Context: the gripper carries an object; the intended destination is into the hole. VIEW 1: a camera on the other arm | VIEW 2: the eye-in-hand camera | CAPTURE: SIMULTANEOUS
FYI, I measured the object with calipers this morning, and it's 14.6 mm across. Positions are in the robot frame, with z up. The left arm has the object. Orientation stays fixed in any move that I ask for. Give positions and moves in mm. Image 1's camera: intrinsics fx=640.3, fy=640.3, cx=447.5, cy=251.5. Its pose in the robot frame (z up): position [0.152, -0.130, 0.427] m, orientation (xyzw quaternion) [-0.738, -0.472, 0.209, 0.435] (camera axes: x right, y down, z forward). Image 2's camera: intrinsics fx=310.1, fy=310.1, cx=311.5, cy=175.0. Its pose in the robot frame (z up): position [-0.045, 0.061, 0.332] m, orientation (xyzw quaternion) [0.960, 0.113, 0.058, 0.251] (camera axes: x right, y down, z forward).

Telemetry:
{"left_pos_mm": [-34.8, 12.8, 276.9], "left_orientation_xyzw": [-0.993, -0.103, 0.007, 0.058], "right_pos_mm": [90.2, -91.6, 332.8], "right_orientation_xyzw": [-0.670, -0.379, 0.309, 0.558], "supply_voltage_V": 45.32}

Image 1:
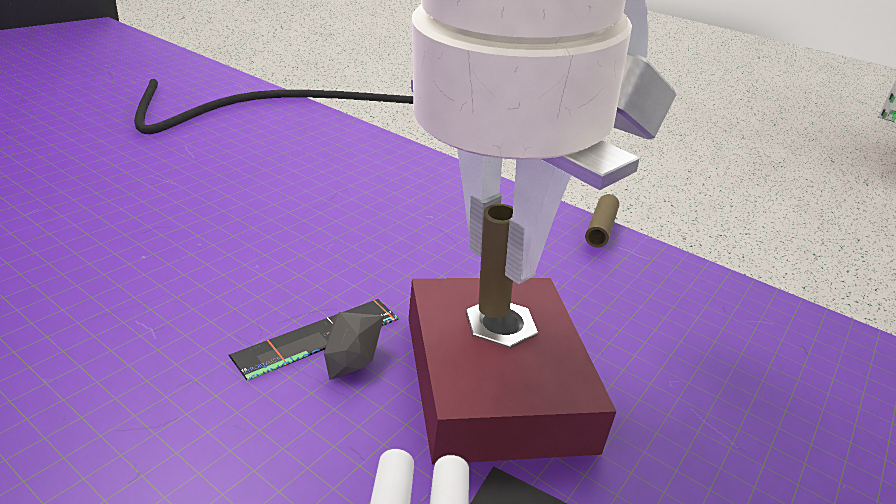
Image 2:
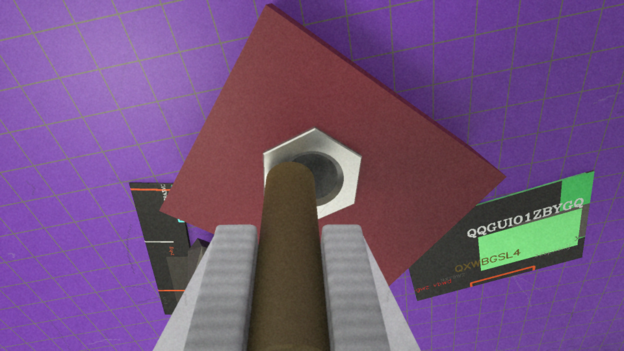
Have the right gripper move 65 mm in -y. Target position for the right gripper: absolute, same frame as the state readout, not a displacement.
[90.2, -156.6, 332.8]
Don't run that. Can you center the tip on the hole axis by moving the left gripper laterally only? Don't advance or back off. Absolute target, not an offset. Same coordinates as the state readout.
[-28.1, 13.1, 276.9]
